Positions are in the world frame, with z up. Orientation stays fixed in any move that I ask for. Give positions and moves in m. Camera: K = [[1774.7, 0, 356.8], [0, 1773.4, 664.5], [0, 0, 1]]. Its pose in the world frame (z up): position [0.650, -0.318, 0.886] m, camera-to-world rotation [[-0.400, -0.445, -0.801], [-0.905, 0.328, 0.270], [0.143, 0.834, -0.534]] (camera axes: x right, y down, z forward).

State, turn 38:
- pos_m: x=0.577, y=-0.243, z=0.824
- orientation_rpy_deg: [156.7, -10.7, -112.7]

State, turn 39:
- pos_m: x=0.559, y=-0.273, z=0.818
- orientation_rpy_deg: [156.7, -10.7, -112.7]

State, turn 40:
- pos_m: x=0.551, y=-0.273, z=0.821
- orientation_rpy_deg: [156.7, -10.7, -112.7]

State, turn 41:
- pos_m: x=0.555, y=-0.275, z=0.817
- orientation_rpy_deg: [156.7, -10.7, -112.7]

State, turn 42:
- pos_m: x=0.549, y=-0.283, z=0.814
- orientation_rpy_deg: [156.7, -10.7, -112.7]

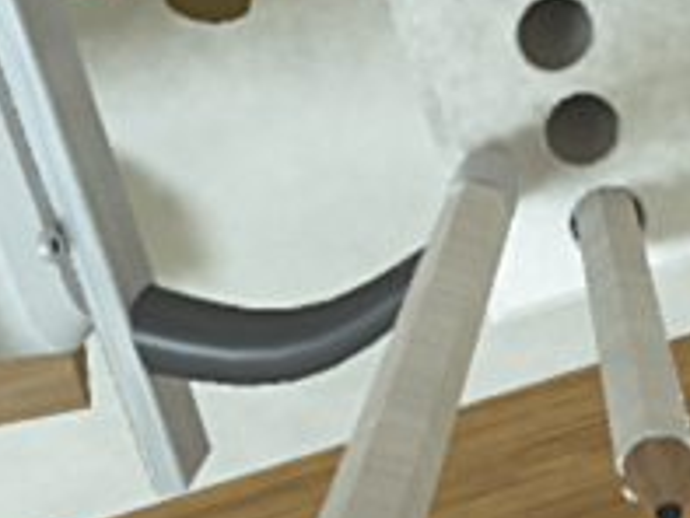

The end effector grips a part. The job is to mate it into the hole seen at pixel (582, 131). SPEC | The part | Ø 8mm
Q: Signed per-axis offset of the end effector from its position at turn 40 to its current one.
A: x=-0.002, y=-0.010, z=-0.007

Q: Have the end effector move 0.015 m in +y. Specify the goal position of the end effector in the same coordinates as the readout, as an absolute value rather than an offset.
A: x=0.549, y=-0.268, z=0.814
